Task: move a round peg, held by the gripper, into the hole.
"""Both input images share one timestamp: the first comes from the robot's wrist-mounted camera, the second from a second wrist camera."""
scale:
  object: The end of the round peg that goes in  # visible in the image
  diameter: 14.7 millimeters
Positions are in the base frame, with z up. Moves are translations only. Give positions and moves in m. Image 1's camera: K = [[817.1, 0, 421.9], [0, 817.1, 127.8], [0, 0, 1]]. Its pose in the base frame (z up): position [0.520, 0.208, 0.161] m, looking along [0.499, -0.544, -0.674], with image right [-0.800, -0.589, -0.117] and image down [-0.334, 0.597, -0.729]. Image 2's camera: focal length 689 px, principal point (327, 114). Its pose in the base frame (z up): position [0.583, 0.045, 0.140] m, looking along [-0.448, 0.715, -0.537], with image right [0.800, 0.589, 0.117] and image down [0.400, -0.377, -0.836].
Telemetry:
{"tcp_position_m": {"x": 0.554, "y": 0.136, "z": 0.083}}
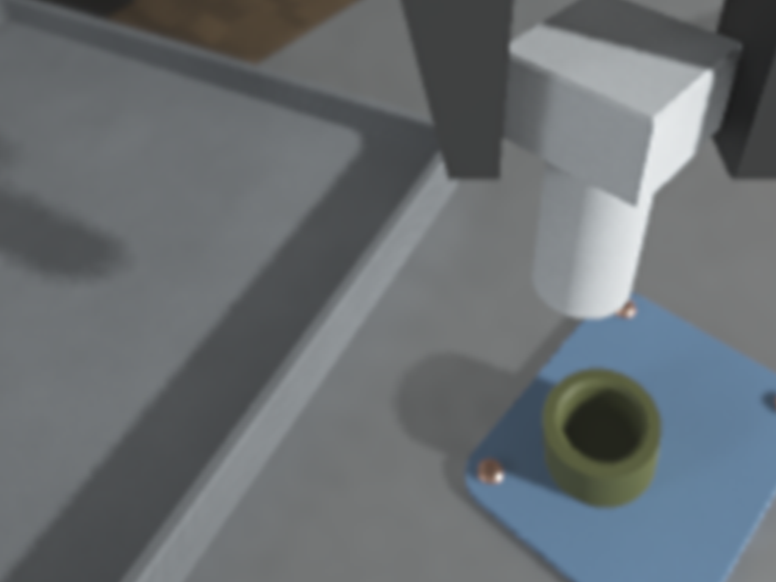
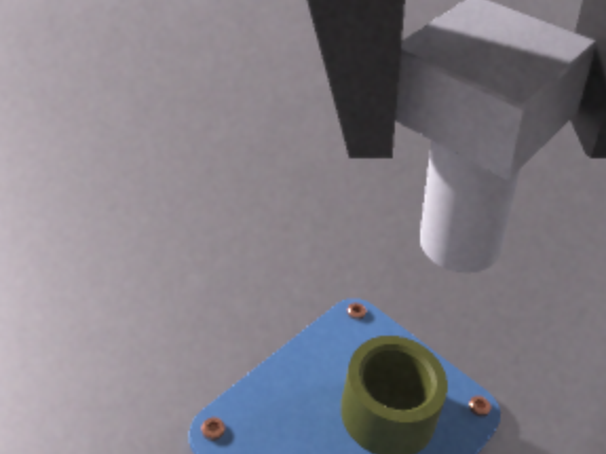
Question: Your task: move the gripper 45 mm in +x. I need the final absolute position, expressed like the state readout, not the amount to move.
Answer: {"x": 0.599, "y": 0.136, "z": 0.083}

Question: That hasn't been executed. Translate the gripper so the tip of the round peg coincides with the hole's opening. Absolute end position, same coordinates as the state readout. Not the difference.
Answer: {"x": 0.550, "y": 0.134, "z": 0.044}
